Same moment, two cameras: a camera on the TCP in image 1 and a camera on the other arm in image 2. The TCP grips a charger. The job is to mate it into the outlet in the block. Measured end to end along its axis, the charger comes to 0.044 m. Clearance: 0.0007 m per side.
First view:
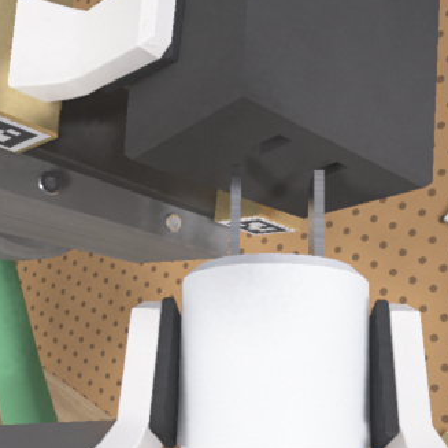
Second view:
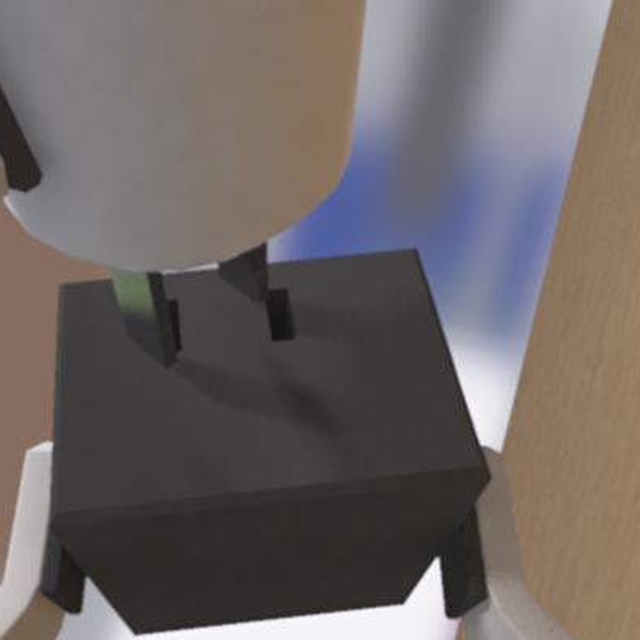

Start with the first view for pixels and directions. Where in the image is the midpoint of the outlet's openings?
[298, 158]

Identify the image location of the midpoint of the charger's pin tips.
[276, 174]

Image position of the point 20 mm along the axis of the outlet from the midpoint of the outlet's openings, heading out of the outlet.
[291, 282]

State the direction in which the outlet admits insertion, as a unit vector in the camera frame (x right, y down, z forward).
[0.06, -1.00, 0.07]

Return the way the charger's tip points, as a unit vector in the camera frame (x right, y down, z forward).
[0.02, -0.99, 0.13]

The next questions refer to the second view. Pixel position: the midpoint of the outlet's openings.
[223, 320]

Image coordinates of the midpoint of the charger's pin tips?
[199, 319]

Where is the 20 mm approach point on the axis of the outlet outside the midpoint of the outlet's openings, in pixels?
[208, 153]

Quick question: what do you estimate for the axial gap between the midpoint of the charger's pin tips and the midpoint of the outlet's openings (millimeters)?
3 mm

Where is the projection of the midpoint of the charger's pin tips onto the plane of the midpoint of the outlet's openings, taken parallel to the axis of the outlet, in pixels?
[202, 337]

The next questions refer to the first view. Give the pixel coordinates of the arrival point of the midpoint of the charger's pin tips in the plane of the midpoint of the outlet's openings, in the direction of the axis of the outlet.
[277, 157]

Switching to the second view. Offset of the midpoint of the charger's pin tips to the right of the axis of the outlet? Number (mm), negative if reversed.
-3

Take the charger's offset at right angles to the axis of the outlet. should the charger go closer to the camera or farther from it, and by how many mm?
farther from the camera, 2 mm

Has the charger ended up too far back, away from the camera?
No

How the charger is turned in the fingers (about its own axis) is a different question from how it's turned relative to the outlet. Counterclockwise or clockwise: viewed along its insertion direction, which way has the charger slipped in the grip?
It has slipped clockwise in the grip.

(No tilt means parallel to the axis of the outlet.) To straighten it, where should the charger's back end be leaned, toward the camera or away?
It should be leaned toward the camera.

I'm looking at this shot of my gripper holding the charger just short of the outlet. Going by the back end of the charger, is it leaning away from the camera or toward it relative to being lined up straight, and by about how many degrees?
Away from the camera, 4°

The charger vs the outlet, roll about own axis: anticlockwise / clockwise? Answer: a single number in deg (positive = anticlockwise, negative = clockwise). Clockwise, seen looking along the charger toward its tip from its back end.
38

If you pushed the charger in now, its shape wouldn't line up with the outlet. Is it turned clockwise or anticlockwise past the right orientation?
It's turned anticlockwise past it.

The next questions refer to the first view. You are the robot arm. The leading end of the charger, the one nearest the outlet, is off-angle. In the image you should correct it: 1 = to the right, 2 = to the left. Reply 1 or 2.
1

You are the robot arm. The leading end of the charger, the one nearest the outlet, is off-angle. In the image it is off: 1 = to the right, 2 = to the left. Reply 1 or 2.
2

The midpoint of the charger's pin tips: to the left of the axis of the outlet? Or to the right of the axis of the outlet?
left

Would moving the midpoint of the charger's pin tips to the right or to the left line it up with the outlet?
right
